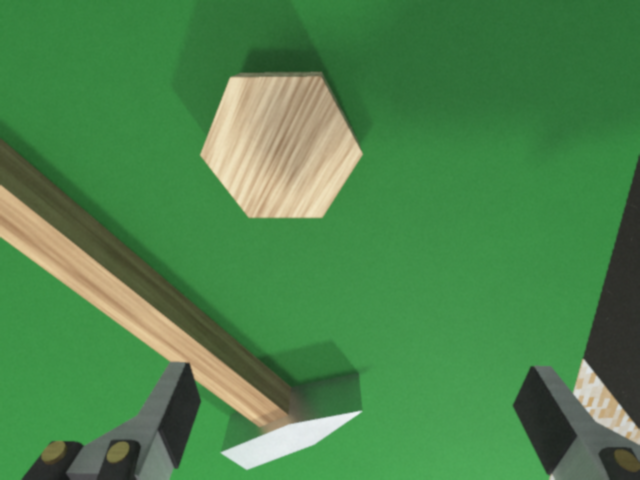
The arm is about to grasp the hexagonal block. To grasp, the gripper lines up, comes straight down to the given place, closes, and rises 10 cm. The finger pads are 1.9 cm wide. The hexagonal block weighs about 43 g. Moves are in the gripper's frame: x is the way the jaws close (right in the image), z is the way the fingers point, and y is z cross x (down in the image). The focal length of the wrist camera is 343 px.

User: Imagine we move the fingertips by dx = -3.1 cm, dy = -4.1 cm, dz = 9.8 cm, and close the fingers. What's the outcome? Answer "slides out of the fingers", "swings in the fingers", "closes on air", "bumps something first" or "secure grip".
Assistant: secure grip

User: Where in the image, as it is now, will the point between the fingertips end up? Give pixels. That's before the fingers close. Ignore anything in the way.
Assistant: (283, 159)

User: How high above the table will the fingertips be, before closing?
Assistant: 0.8 cm
